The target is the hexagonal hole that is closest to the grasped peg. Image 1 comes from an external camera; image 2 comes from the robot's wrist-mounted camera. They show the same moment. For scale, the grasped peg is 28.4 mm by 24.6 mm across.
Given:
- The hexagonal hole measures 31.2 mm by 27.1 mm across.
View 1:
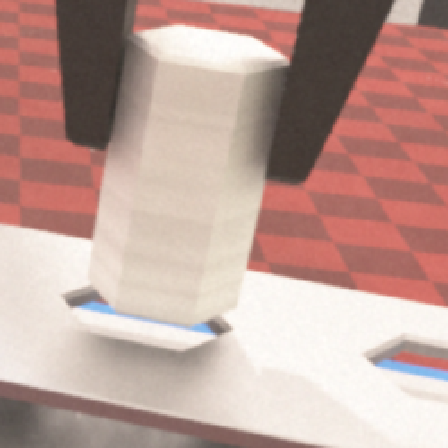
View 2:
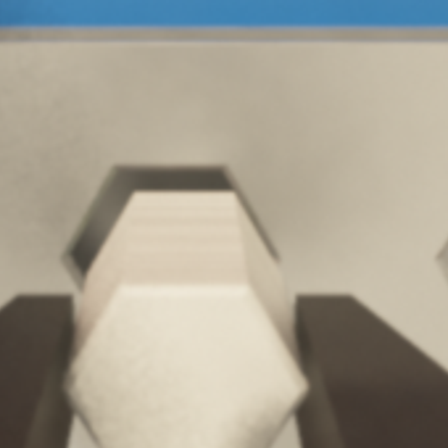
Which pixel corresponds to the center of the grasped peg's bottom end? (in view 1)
(160, 298)
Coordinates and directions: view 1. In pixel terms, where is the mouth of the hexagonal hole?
(146, 311)
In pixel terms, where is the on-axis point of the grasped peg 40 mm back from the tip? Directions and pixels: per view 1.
(201, 84)
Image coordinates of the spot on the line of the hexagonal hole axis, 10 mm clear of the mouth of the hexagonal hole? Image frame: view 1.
(155, 262)
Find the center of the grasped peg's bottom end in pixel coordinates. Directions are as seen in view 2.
(184, 271)
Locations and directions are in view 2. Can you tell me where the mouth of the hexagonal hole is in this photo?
(170, 259)
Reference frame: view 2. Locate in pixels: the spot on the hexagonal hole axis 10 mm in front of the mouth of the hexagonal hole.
(169, 278)
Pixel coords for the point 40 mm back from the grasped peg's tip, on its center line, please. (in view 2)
(184, 369)
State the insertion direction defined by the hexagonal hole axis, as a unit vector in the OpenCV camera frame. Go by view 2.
[0.00, -0.31, 0.95]
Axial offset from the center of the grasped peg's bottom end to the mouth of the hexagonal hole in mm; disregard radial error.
3.6 mm
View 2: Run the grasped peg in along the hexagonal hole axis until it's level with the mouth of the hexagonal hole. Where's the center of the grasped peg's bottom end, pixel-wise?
(184, 264)
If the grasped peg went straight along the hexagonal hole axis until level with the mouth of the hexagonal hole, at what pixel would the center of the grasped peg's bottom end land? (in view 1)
(156, 315)
